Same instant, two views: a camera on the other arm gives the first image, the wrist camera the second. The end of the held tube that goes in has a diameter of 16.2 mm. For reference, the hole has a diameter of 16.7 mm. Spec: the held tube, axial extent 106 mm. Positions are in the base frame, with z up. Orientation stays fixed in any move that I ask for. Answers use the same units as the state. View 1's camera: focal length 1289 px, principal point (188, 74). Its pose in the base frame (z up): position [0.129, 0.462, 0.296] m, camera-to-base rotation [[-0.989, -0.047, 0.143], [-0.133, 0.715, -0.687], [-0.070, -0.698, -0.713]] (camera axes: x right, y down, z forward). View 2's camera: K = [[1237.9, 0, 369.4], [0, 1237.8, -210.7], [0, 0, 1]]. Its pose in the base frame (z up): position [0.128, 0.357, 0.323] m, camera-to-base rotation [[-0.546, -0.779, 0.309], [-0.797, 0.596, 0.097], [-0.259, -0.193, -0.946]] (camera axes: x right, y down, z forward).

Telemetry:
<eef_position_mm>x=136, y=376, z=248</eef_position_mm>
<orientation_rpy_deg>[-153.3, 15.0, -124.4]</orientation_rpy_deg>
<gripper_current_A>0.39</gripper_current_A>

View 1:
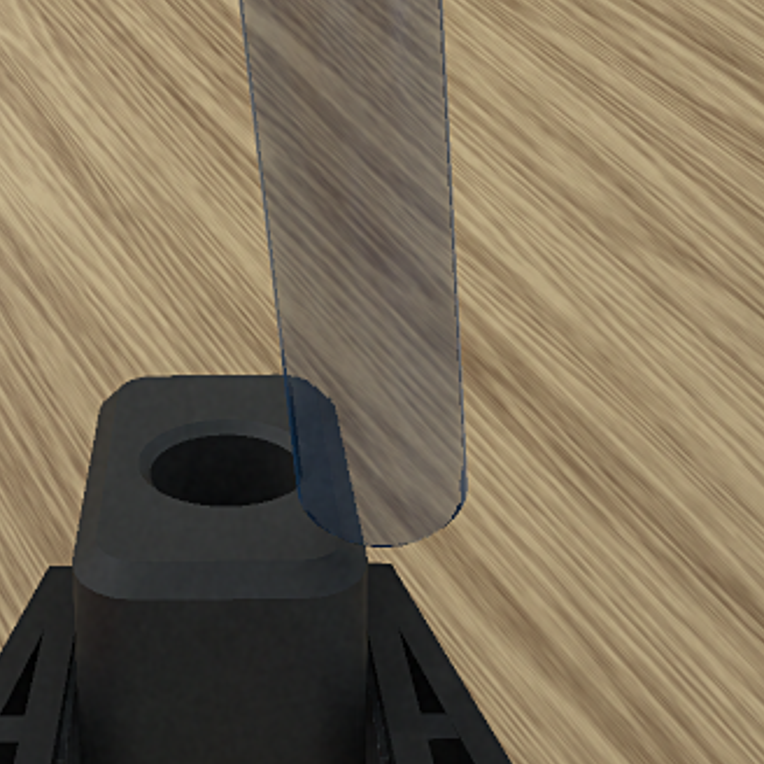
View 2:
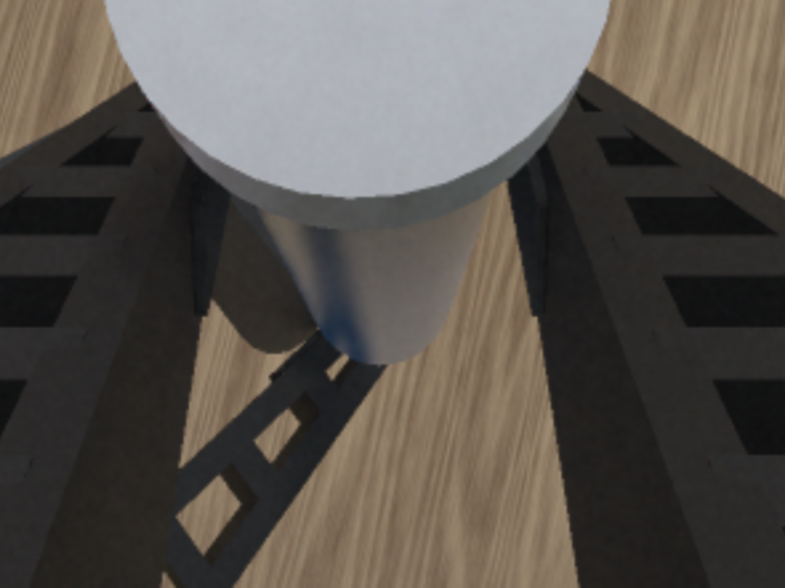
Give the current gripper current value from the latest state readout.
0.39 A
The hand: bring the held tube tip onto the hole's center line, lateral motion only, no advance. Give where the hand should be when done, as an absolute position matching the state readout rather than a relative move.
x=153, y=364, z=239
